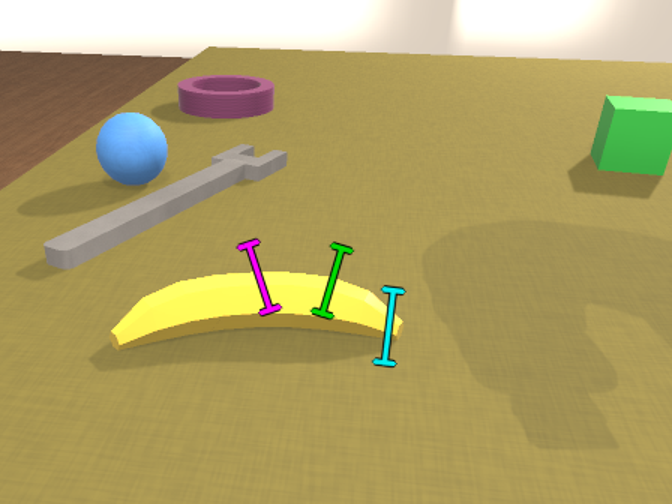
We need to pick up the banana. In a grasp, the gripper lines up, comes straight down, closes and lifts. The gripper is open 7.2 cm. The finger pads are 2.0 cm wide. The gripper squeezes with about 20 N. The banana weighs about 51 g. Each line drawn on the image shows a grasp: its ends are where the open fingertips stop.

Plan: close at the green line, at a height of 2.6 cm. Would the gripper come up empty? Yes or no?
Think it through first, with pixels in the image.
Open fingertips: [322, 313] and [341, 248]
Way in: clear.
Between the pads: nothing. They close 0.3 cm short of it.
Answer: Yes
